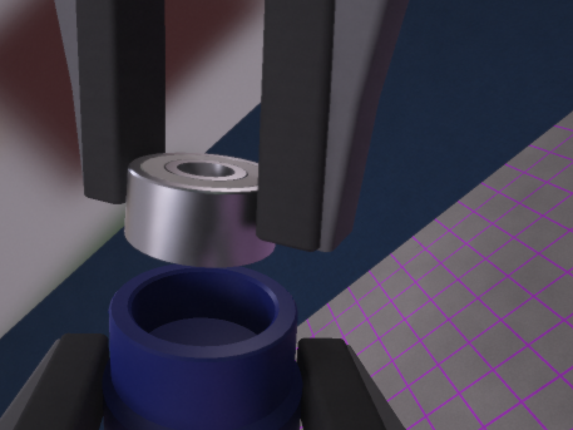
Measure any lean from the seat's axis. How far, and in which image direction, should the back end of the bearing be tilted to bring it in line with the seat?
4° to the left

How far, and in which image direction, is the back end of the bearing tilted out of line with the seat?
4° to the right

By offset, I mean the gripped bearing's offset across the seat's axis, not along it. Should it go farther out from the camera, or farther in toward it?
Farther out from the camera, 2.3 mm.

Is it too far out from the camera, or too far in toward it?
Too far in toward the camera, 2.3 mm.

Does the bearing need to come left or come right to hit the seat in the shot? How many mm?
Right, 0.7 mm
